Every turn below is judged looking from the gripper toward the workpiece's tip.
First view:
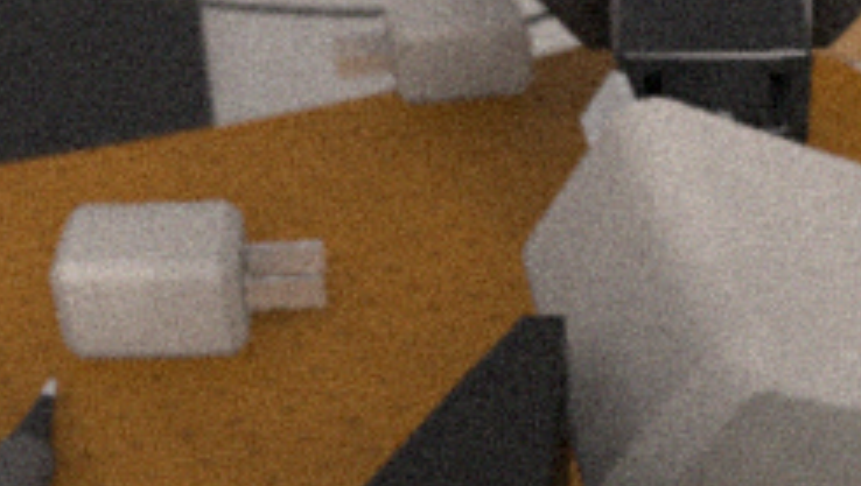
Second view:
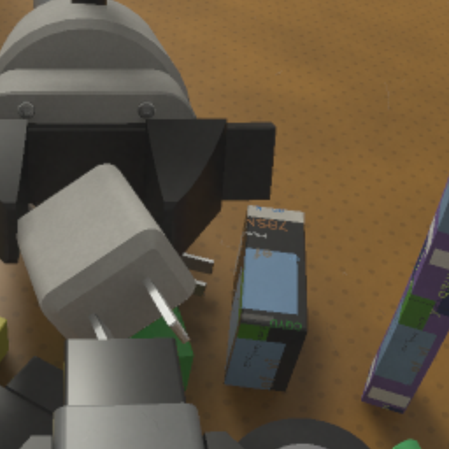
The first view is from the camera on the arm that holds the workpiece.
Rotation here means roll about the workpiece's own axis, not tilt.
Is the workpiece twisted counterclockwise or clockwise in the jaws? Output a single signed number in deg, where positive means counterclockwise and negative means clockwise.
-32
